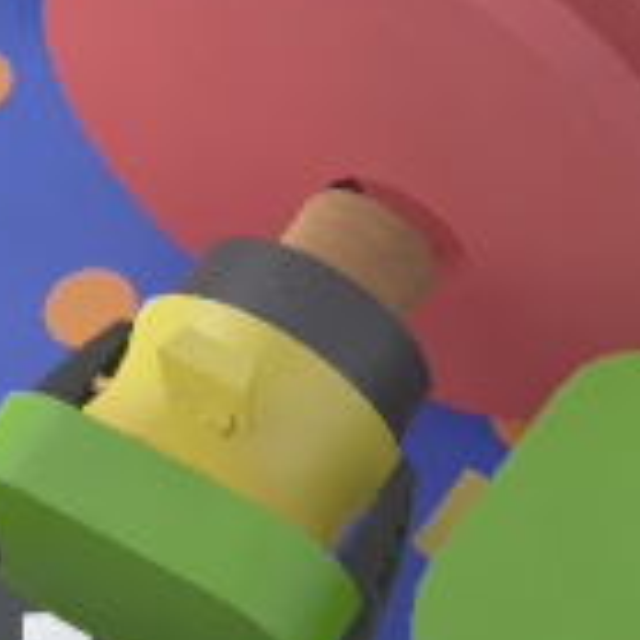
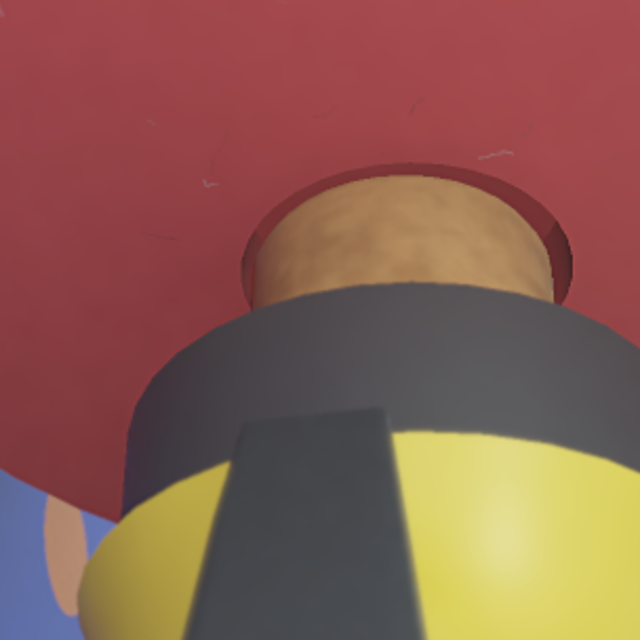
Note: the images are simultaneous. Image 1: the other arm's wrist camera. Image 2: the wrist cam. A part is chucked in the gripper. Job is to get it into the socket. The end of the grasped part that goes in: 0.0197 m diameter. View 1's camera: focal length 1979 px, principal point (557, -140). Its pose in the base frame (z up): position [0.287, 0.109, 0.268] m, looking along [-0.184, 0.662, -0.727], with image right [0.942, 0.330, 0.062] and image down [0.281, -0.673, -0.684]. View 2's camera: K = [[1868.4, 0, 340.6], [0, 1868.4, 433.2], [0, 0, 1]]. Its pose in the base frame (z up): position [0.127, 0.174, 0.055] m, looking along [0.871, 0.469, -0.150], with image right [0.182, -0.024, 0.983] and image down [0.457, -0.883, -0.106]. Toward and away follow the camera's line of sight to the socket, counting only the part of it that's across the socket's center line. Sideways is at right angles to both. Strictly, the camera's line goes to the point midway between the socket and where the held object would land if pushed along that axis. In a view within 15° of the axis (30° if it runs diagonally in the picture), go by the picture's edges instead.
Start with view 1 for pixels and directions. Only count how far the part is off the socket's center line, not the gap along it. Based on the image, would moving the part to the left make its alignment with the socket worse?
Yes
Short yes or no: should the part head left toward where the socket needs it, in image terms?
No
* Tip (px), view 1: (373, 238)
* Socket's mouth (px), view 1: (396, 236)
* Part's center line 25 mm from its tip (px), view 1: (272, 390)
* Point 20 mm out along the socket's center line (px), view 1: (317, 356)
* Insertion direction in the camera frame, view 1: [0.44, -0.63, 0.63]
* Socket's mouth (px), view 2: (406, 277)
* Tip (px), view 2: (400, 272)
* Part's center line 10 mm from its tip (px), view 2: (404, 394)
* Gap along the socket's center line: 2 mm
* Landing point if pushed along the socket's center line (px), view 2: (400, 253)
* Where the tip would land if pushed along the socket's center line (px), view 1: (379, 229)
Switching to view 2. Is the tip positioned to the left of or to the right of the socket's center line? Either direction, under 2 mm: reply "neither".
neither
